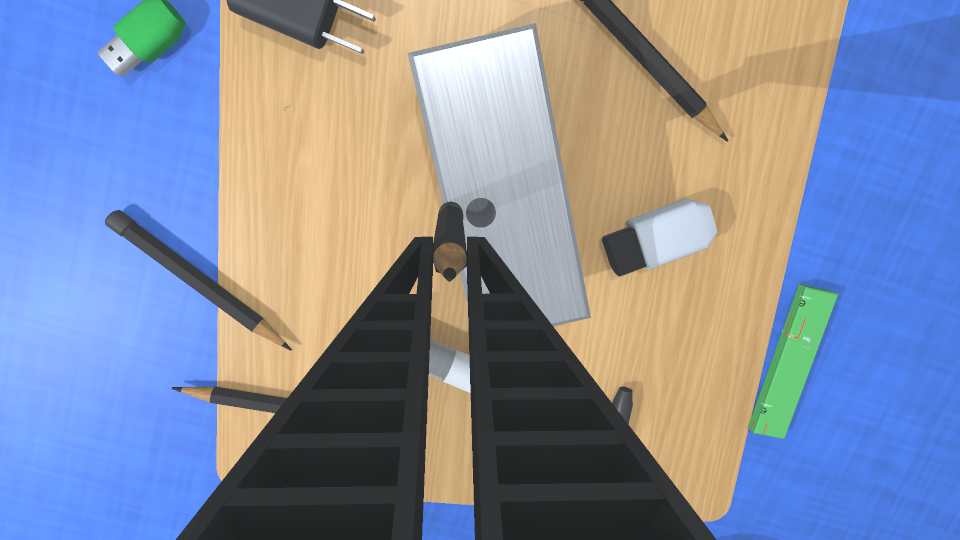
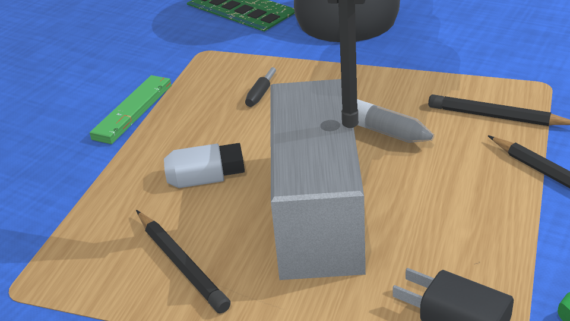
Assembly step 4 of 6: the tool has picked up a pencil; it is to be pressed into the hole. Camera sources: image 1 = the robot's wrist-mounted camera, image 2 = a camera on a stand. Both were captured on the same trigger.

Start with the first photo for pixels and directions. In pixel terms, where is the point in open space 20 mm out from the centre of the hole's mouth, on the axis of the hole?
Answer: (484, 221)

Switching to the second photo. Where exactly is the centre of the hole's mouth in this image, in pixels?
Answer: (330, 125)

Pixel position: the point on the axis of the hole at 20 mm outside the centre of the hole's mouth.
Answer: (328, 91)

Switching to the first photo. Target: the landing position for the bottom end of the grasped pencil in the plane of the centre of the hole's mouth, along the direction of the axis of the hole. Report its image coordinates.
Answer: (450, 213)

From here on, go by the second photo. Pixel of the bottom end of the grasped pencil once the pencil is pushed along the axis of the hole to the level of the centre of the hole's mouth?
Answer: (350, 126)

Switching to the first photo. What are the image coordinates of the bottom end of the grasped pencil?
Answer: (450, 213)

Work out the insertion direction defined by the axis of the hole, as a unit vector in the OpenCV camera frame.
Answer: [-0.04, -0.23, 0.97]

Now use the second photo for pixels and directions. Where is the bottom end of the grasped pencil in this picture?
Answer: (350, 124)

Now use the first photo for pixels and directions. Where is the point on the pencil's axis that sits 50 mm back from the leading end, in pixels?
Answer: (450, 240)

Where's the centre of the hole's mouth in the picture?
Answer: (480, 212)

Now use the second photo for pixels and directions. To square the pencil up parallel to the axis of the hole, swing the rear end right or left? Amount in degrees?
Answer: 0°
